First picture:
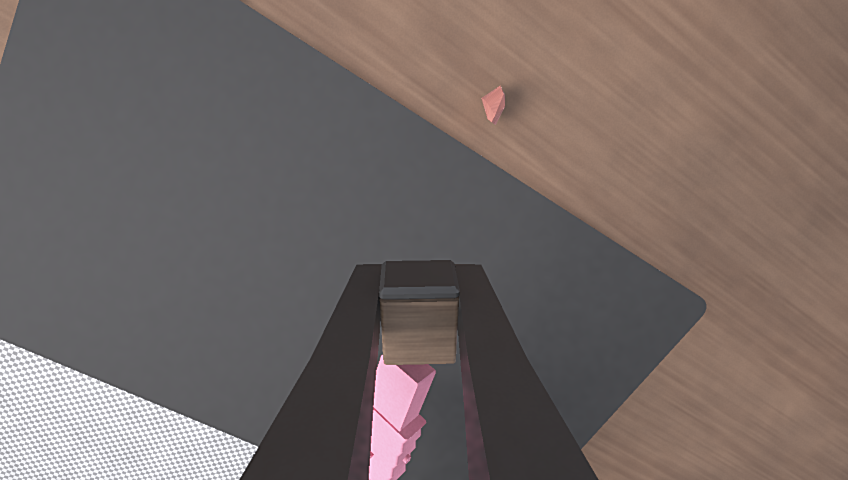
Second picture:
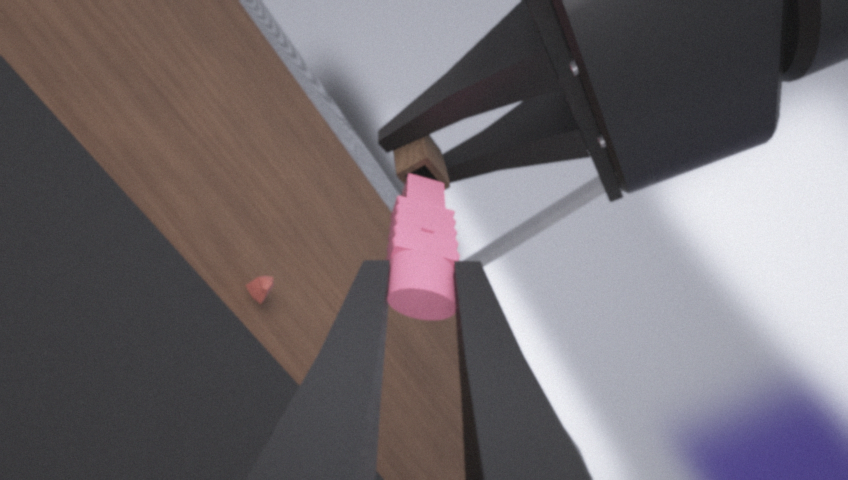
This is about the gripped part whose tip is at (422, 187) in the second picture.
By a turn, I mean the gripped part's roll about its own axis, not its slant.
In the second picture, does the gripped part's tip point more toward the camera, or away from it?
Away
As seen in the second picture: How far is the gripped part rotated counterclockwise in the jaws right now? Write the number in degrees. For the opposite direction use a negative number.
-16.7
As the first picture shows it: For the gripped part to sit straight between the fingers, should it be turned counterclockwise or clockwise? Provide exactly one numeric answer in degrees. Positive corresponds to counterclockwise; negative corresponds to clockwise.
-16.7
